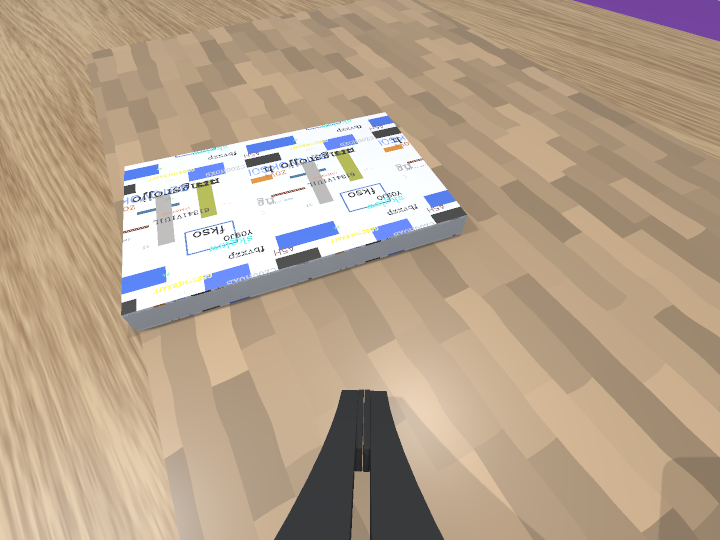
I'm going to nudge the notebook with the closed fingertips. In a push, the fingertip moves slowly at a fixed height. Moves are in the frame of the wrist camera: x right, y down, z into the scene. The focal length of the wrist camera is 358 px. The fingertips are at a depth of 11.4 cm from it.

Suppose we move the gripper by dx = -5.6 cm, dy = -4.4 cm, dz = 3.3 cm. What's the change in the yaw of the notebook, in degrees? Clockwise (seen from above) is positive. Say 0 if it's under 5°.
13

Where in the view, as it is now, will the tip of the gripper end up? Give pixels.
[228, 262]
